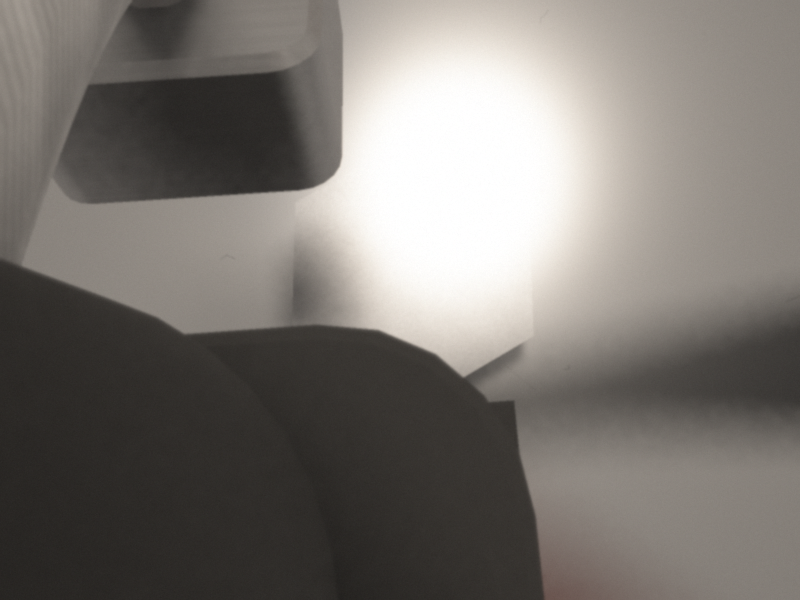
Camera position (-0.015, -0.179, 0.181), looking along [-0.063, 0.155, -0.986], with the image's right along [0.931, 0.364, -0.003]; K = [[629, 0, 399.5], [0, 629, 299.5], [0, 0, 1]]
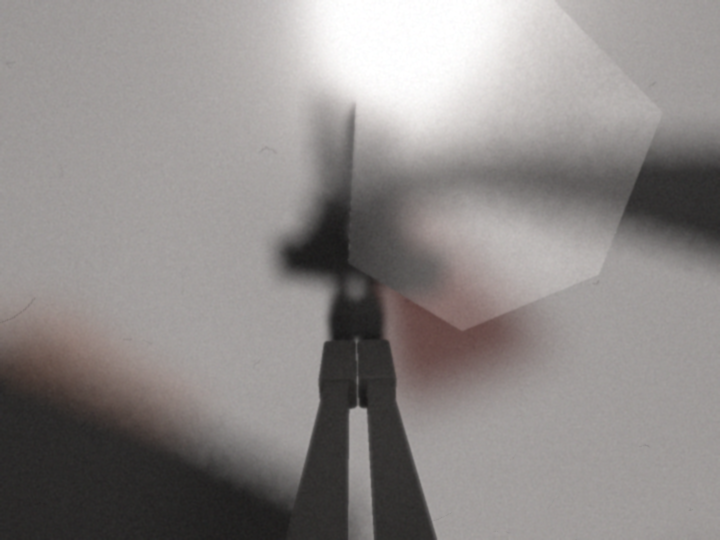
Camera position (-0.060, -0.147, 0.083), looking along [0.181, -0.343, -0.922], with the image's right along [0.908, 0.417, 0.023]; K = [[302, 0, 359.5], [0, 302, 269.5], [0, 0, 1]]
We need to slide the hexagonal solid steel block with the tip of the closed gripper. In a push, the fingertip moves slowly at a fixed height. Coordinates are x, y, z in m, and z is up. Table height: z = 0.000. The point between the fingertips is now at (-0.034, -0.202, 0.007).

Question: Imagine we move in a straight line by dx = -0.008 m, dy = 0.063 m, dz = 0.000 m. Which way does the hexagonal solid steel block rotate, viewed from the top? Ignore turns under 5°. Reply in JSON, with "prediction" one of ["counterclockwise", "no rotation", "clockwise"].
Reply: {"prediction": "clockwise"}

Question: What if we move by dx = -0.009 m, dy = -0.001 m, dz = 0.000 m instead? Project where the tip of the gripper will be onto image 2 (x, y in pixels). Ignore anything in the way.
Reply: (328, 347)

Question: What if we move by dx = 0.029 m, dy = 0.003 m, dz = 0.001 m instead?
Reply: (443, 380)
